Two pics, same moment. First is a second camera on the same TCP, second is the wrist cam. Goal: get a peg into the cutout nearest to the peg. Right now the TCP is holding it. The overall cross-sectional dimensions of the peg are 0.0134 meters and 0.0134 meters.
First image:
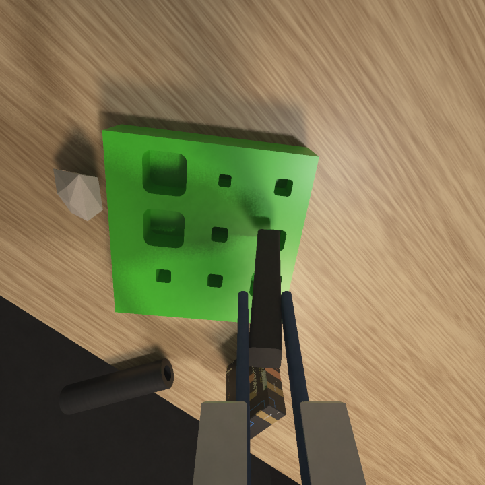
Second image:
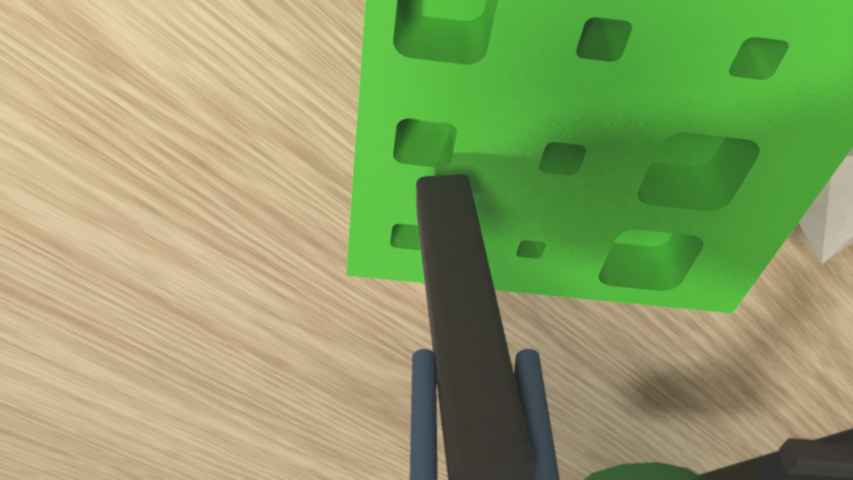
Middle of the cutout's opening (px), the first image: (273, 240)
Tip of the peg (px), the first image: (268, 238)
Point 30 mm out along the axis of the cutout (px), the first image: (279, 263)
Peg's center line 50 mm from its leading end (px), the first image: (266, 298)
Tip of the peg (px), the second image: (442, 197)
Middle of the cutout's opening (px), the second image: (424, 143)
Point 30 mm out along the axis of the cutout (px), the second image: (420, 230)
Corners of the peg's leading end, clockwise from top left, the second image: (415, 176), (470, 173), (468, 217), (416, 220)
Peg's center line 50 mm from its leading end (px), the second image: (467, 342)
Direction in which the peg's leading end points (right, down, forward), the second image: [-0.08, -0.61, 0.79]
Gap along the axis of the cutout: 12.1 mm
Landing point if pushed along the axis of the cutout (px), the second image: (443, 164)
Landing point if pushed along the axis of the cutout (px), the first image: (266, 230)

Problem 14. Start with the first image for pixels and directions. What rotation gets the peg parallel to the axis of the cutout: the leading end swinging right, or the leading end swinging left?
Left

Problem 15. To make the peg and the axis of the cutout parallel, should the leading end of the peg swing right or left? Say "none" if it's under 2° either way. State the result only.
Left

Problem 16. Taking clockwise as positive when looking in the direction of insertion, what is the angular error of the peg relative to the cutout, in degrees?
-7°

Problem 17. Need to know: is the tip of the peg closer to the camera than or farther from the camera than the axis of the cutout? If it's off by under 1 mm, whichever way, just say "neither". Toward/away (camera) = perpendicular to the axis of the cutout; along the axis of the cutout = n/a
Closer

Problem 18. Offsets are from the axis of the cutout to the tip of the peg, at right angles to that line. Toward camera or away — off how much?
8.1 mm toward the camera.

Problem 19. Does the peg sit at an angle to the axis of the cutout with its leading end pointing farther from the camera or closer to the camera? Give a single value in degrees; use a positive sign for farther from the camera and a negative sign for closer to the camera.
-8

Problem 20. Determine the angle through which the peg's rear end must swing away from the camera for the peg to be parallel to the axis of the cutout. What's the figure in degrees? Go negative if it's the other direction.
-8

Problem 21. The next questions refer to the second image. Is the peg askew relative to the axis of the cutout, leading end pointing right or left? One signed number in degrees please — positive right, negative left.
-6

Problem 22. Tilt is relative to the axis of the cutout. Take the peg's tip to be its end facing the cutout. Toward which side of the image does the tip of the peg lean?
Left

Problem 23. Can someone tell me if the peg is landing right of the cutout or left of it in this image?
It's landing right of it.

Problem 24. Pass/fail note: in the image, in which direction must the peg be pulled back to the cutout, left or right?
Left
